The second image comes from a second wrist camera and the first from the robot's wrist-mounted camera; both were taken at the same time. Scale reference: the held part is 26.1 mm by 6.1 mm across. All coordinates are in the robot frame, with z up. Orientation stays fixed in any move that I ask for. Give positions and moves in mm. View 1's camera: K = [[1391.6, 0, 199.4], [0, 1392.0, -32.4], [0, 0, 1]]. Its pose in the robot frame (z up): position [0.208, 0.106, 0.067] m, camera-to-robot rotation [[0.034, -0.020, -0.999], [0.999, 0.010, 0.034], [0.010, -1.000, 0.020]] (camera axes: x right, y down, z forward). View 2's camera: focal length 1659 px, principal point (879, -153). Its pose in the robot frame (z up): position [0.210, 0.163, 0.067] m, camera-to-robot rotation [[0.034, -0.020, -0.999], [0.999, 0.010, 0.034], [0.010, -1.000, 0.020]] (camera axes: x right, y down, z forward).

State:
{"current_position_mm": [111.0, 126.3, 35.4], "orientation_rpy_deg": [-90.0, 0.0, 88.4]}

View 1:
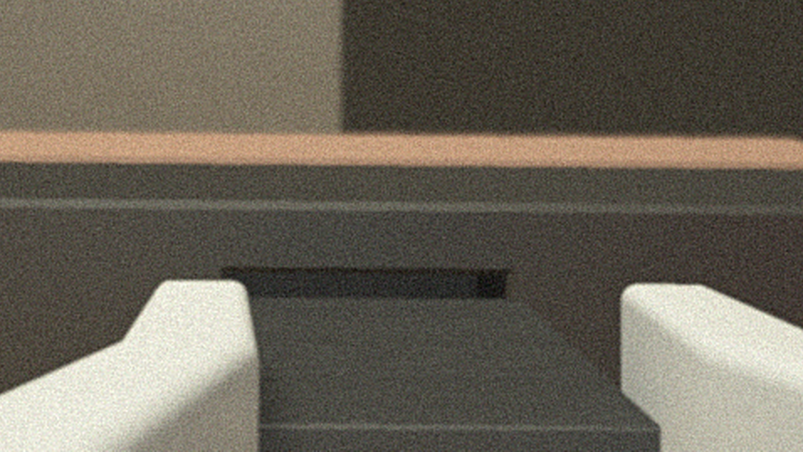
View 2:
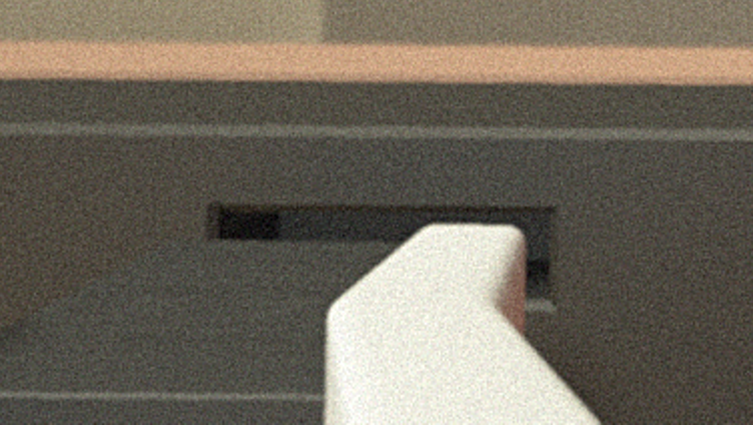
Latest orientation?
[-90.0, 0.0, 88.4]
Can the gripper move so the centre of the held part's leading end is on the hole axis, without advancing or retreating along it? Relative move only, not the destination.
[0.0, 0.2, 0.0]
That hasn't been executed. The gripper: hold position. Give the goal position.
[111.0, 126.3, 35.4]
